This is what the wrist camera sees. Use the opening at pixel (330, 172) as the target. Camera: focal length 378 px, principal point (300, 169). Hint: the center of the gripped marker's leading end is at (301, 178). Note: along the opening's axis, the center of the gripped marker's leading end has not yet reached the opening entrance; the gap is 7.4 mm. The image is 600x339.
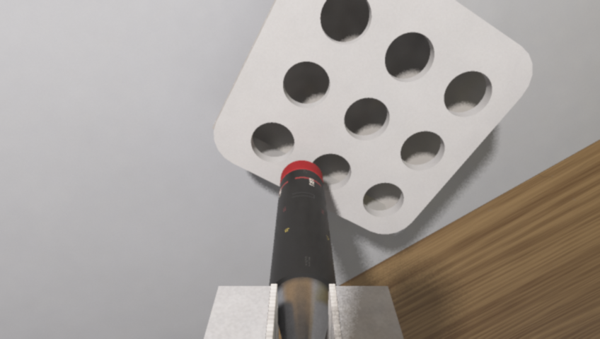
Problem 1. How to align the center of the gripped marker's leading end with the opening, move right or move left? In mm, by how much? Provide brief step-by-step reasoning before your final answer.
Leading end at (301, 178), opening at (330, 172)
Gap along the axis ≈ 7.4 mm
Pushed straight in, it lands at (301, 170)
Its miss has a component of 28.0 px left
Scale that way ≈ 2.19 px/mm
Offset = 28.0 / 2.19 = 12.8 mm
Answer: Right, 12.8 mm
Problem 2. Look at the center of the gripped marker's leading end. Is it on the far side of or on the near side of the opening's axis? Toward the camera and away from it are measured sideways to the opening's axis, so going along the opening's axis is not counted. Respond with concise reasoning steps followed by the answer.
Leading end at (301, 178), opening at (330, 172)
Gap along the axis ≈ 7.4 mm
Pushed straight in, it lands at (301, 170)
Its miss has a component of 3.1 px to the near side
Scale that way ≈ 1.93 px/mm
Offset = 3.1 / 1.93 = 1.6 mm
Answer: Near side
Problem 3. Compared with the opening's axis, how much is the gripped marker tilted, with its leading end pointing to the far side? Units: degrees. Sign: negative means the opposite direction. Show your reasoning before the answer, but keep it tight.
If it were straight, the gripped marker would be seen about 29° from end-on
It's seen about 26° from end-on
Its rear end leans 29 - 26 = 3° to the near side, so its leading end points to the far side
Answer: 3
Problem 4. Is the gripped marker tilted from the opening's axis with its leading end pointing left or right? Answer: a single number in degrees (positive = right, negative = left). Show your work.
Leading end at (301, 178)
50 mm back along its center line: (302, 247)
If it were straight, that would be at (299, 253)
The difference has a component of 3.4 px right
At about 3.12 px/mm, that's 3.4 / 3.12 = 1.1 mm
Its rear end leans asin(1.1 / 50) = 1° that way, so its leading end points left
Answer: -1
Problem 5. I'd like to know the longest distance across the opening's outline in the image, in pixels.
42 px
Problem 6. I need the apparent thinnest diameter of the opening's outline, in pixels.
37 px
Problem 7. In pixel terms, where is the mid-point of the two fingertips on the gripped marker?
(303, 313)
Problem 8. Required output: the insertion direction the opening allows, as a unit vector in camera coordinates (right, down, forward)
[0.02, -0.46, 0.89]
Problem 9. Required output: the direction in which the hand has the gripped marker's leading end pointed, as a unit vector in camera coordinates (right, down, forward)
[0.00, -0.42, 0.91]
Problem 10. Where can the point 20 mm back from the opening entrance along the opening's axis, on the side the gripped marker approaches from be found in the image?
(332, 195)
